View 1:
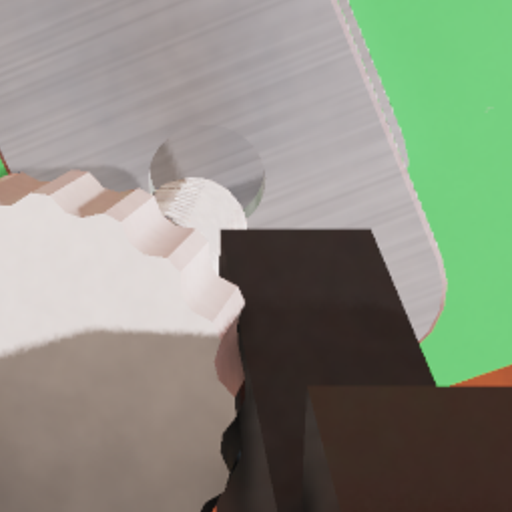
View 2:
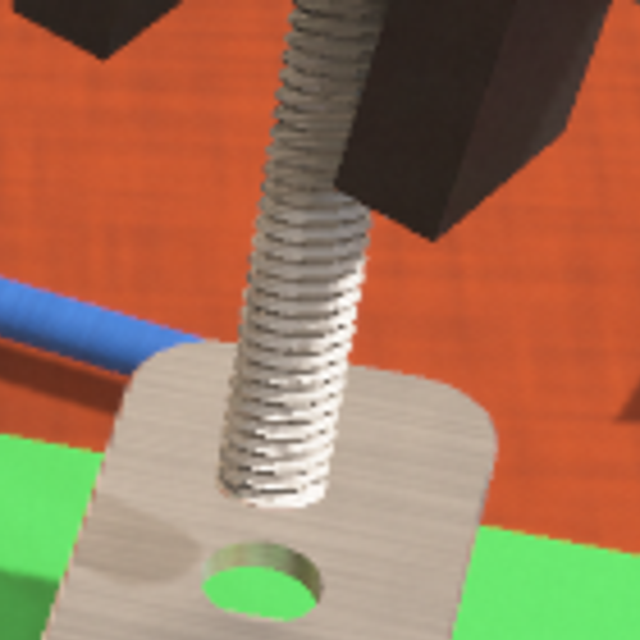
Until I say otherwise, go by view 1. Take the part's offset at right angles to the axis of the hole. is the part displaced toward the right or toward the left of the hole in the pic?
toward the left
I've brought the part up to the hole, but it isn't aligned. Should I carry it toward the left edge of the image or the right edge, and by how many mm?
The right edge, 0.8 mm
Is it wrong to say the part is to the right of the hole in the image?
Yes
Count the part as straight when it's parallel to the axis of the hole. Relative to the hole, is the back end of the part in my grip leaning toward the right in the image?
No
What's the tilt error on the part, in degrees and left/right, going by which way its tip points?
9° right
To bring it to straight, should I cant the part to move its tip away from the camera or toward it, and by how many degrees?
Tip toward the camera, 13°
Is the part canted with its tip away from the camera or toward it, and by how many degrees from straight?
Tip away from the camera, 13°
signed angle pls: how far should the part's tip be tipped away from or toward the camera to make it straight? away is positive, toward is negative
-13°
